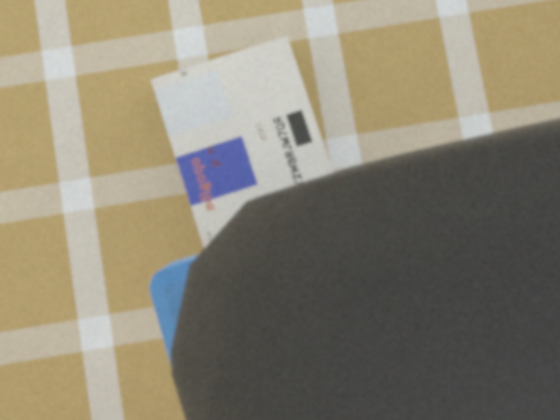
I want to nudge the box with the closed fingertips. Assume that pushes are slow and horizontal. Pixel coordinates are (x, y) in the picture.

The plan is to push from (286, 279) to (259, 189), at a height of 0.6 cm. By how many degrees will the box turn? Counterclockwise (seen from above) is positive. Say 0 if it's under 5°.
0
